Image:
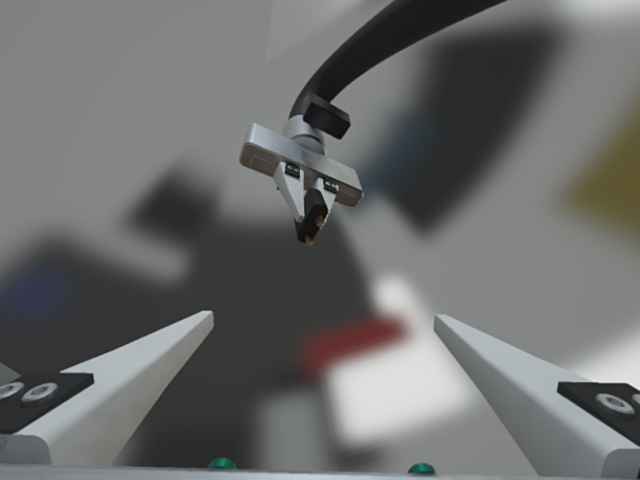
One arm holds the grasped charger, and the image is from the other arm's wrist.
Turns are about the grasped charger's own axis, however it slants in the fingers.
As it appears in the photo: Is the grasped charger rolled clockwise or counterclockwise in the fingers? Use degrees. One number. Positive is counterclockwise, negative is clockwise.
0
